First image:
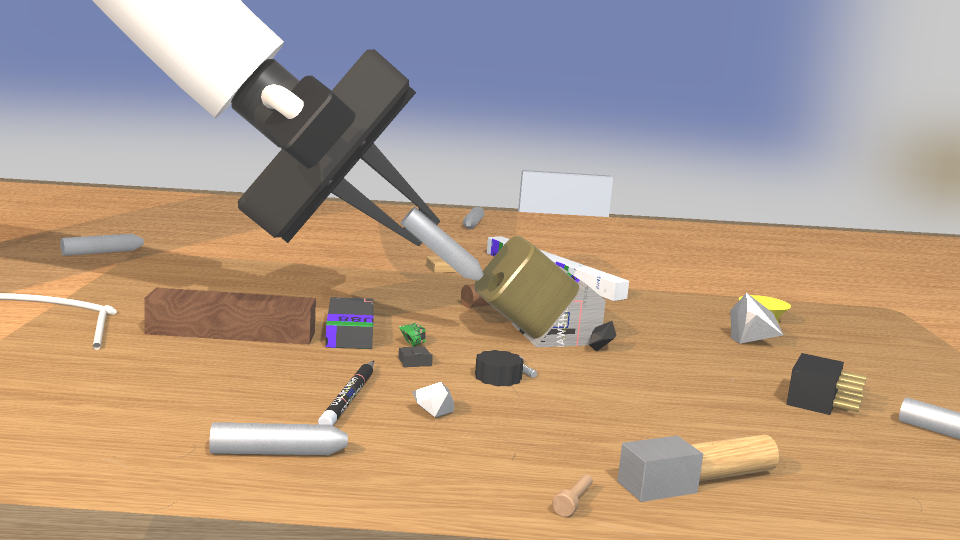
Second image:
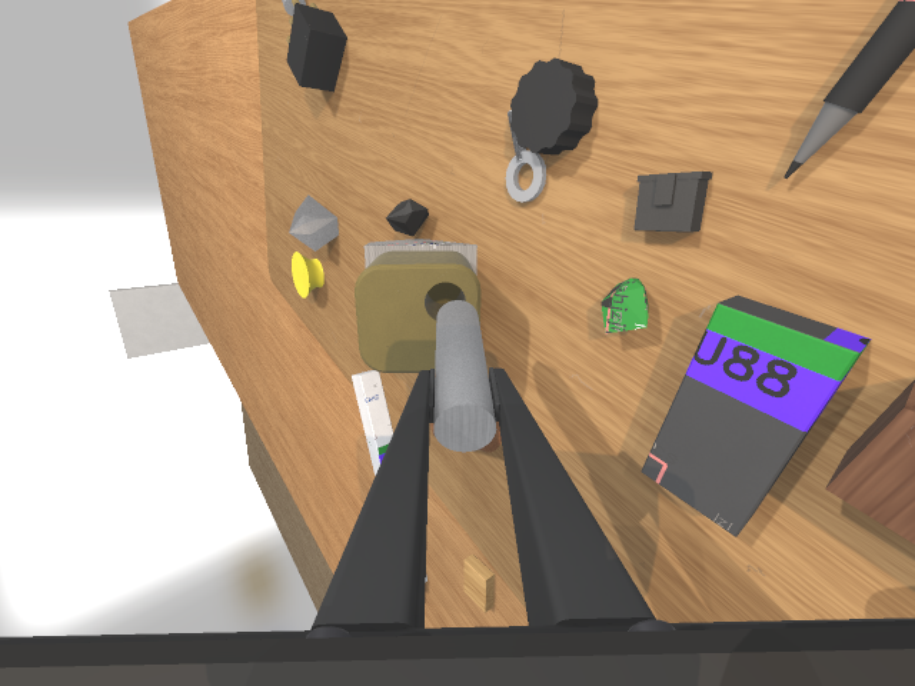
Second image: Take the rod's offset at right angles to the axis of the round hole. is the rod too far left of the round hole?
no
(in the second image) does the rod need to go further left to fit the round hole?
yes
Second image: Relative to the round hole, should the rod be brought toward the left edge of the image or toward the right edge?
It should be brought toward the left edge.
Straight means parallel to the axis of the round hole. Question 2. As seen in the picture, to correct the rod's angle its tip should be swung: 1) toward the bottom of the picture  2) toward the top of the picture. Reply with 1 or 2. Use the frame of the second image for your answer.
1
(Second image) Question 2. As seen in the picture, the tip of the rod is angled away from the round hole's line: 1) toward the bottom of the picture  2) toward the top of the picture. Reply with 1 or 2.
2
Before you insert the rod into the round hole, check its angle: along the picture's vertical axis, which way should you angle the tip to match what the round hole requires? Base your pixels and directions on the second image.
Down
